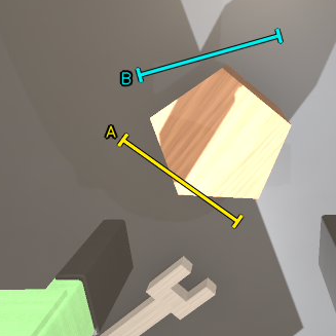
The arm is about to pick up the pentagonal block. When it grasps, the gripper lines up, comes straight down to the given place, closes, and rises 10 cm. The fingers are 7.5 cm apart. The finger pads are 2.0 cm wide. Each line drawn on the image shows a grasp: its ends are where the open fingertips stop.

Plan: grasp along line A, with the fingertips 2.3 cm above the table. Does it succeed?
No
